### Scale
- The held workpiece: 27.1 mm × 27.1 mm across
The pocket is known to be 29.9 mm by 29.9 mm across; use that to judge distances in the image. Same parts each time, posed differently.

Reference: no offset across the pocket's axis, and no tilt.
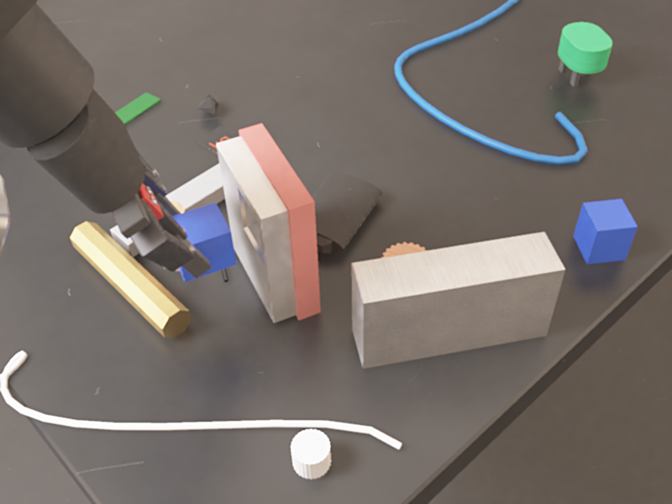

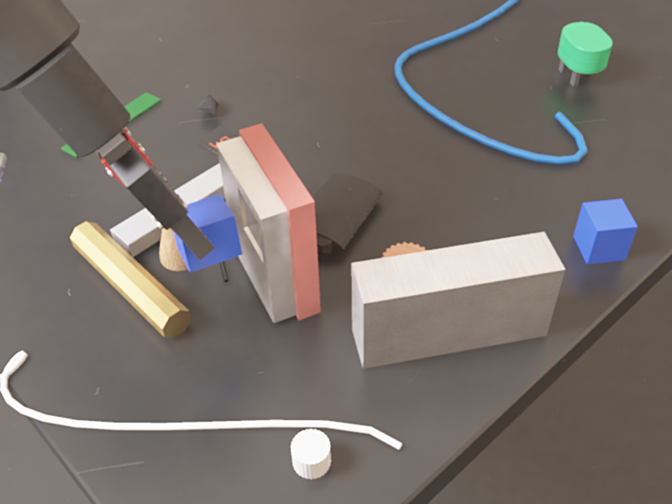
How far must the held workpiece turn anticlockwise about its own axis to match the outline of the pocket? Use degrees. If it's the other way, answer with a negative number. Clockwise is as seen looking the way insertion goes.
-10

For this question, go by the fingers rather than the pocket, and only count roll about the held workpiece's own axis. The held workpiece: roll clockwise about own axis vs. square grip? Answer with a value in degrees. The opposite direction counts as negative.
13

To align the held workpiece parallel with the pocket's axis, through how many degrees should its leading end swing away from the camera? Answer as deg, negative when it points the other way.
0
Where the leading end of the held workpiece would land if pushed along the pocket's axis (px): (249, 217)

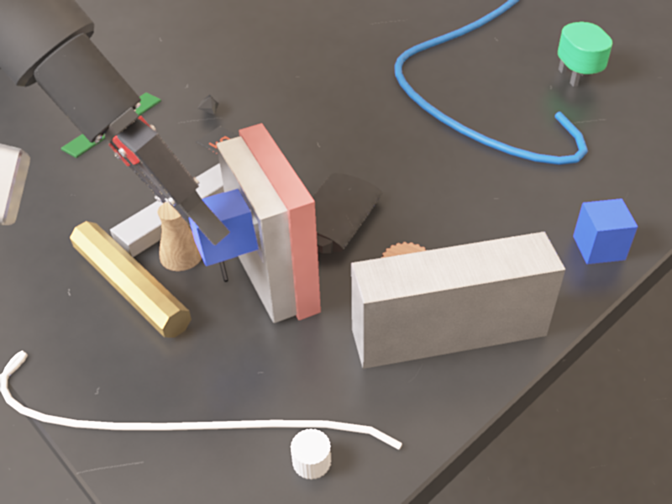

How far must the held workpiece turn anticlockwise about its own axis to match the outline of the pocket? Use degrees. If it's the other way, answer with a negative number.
-9

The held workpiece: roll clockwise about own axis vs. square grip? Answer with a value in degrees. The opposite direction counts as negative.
29

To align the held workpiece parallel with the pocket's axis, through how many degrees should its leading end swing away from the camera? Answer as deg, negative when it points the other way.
3
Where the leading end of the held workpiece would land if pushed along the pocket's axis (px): (249, 218)

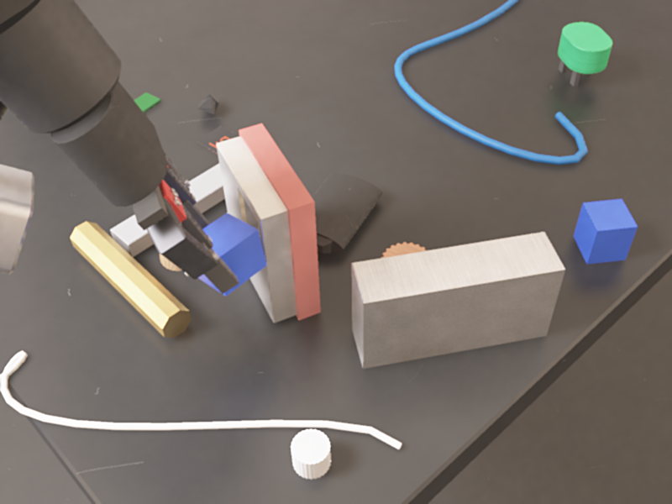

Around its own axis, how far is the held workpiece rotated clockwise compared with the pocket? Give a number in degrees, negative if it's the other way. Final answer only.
-8

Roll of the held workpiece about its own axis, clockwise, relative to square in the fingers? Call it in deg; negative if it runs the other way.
1

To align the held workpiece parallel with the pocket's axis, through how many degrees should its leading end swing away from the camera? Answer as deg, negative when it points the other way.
-15
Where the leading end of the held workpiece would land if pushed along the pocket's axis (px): (256, 235)

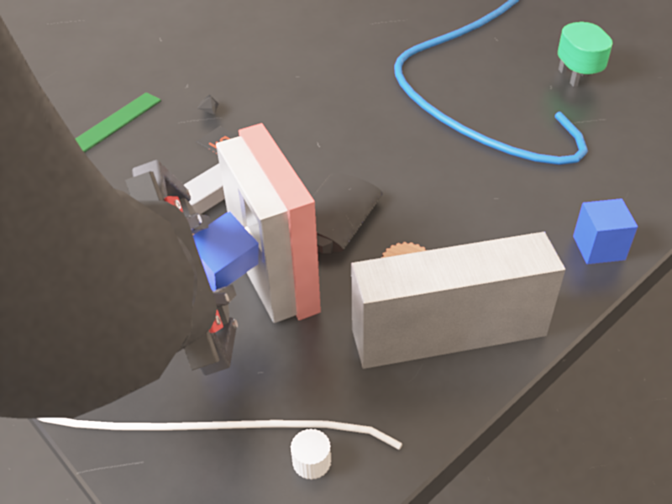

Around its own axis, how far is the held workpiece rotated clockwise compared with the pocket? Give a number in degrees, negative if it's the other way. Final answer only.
17

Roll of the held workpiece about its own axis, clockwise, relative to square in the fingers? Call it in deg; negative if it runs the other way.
-27

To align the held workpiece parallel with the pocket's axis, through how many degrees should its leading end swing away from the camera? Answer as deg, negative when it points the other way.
-8
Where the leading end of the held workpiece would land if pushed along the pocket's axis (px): (252, 235)

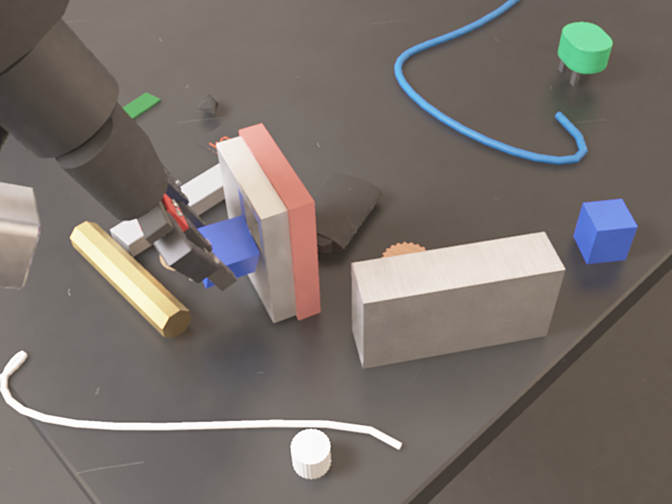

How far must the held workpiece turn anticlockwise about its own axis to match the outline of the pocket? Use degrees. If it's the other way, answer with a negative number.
23

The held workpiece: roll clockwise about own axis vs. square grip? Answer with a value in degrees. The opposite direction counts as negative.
26

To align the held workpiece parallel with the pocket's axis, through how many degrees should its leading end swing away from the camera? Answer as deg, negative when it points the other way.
-3
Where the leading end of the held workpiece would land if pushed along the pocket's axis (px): (253, 242)

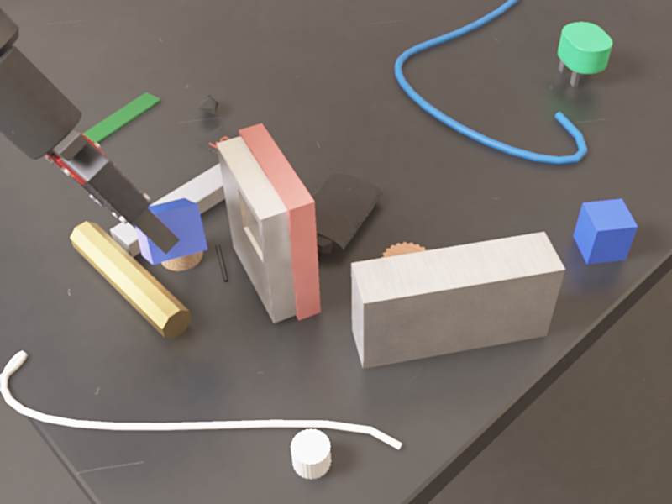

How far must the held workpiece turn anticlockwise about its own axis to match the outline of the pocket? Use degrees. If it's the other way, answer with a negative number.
-30

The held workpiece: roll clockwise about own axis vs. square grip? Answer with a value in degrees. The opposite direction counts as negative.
-3

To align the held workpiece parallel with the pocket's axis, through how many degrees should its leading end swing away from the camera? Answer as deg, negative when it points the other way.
-6
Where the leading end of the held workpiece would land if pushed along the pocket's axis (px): (244, 207)

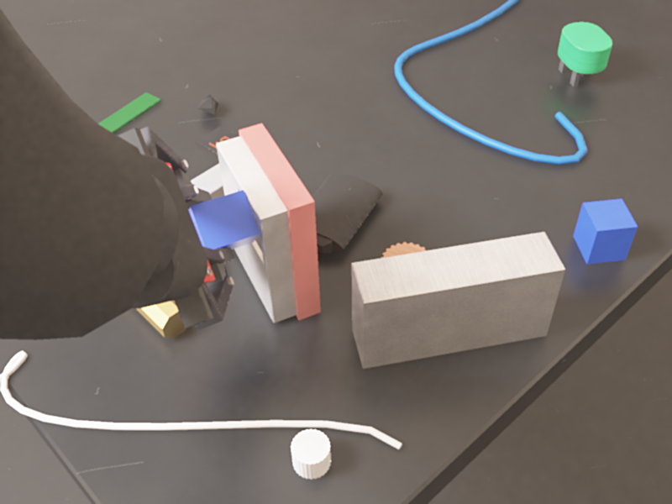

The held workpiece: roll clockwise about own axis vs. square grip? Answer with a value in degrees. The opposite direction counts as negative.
-2

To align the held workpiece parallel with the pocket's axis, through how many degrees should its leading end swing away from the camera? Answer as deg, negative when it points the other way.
0
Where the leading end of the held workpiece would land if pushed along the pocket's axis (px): (249, 216)
